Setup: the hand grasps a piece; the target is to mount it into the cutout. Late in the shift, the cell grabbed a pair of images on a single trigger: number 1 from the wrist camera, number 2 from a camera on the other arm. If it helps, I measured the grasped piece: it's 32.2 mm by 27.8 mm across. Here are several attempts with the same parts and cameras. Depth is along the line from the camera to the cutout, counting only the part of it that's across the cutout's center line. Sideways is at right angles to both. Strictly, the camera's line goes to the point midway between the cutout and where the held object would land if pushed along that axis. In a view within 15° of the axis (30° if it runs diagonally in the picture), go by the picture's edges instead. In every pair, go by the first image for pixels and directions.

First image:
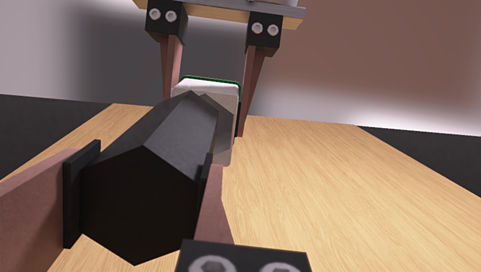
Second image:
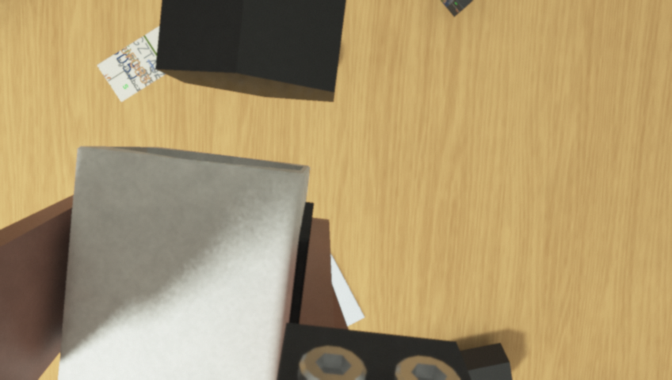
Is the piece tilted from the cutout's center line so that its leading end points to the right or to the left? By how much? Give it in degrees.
0°
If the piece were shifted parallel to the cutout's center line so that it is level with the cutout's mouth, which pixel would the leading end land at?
x=190, y=117
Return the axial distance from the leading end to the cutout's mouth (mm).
12.9 mm

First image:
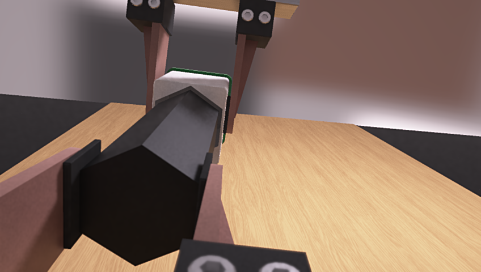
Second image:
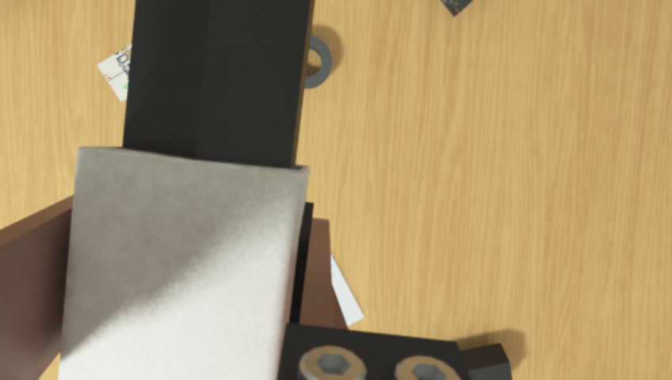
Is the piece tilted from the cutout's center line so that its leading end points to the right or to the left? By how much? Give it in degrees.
0°
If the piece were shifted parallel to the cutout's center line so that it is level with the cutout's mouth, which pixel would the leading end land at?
x=187, y=123
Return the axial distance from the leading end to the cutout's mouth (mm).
0.2 mm

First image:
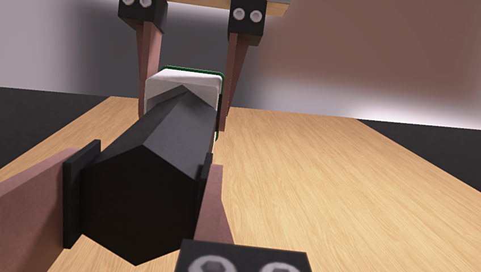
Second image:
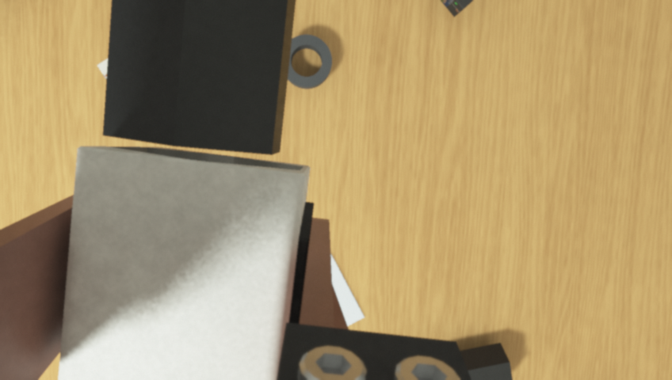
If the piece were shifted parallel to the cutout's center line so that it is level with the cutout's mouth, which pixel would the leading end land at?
x=186, y=123
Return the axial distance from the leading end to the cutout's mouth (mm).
2.0 mm

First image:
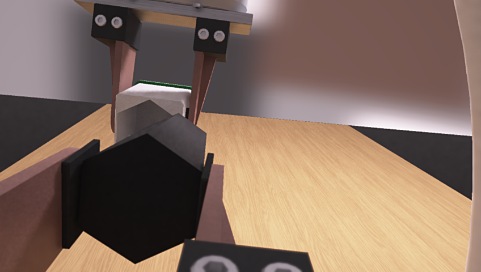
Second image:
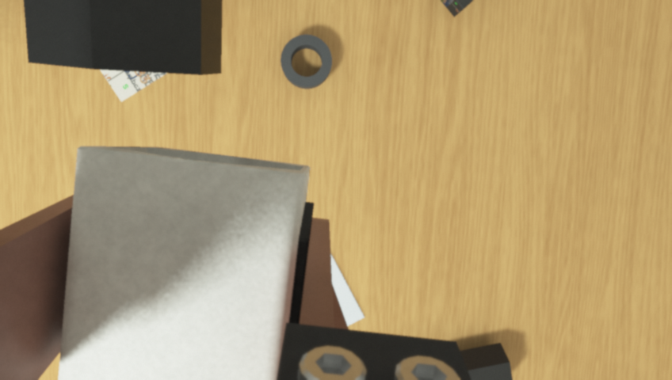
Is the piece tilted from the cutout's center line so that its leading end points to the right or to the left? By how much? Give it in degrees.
Left, 4°
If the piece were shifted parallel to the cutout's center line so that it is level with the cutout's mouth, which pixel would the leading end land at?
x=179, y=138
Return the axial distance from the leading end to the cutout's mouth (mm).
14.0 mm

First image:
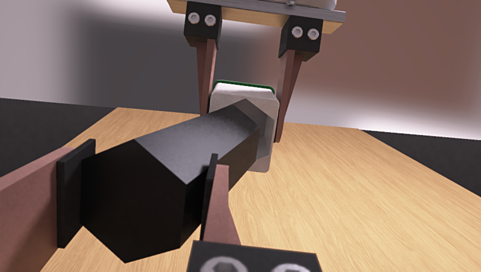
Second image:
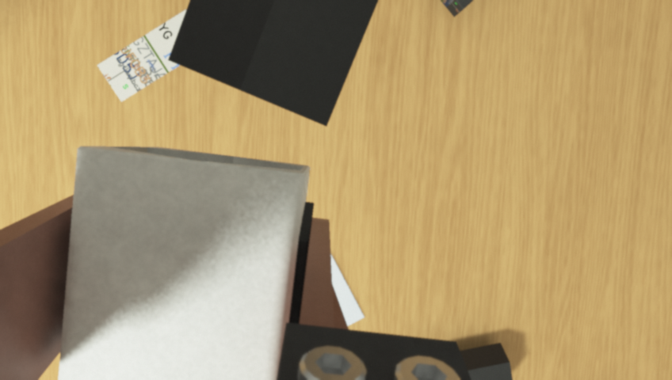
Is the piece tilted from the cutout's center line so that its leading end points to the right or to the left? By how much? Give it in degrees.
Right, 15°
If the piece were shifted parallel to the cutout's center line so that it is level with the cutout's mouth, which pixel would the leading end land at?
x=229, y=132
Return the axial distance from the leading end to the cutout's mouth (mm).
11.8 mm
